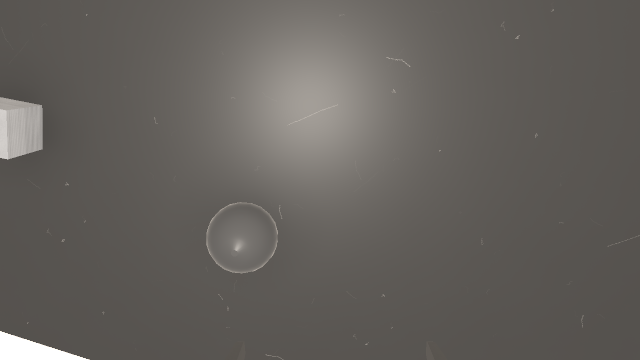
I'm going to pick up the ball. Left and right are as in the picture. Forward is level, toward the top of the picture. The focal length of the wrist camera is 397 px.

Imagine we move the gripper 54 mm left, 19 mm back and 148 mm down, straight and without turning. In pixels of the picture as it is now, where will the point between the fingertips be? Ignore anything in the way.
(259, 229)

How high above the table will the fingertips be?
3 mm

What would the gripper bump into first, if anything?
The ball

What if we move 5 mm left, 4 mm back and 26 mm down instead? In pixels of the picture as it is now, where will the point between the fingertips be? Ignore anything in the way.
(322, 313)

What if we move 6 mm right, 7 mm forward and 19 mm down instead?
(349, 301)
